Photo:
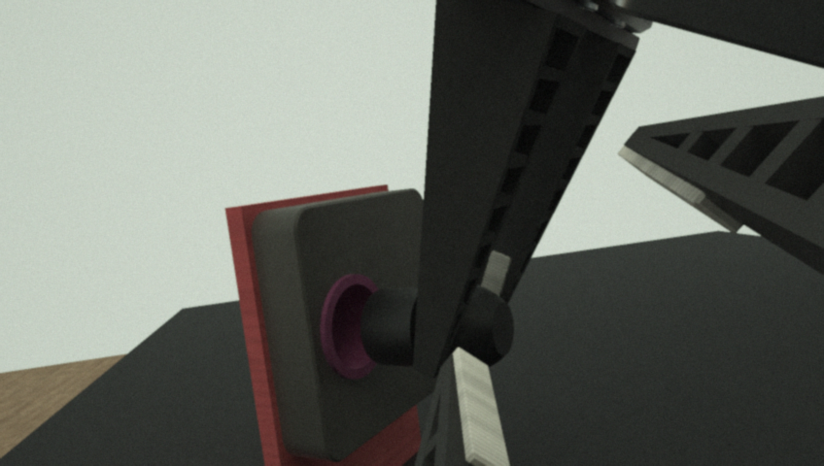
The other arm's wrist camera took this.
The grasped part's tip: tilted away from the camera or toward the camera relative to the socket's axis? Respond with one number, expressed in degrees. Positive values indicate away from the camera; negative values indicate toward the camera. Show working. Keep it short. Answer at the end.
If it were straight, the grasped part would be seen about 56° from end-on
It's seen about 56° from end-on
Its back end leans 56 - 56 = 0°
=> 0

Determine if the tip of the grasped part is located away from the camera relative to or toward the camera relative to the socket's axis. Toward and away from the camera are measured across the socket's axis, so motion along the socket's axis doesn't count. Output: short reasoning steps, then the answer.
Tip at (381, 326), socket at (357, 326)
Gap along the axis ≈ 9.9 mm
Pushed straight in, it lands at (360, 325)
Its miss has a component of 2.1 px away from the camera
Scale that way ≈ 1.54 px/mm
Offset = 2.1 / 1.54 = 1.4 mm
=> Away
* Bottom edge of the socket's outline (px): (356, 368)
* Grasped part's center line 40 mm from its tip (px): (477, 328)
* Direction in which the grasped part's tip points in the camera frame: [-0.85, 0.06, 0.52]
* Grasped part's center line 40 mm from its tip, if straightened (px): (477, 328)
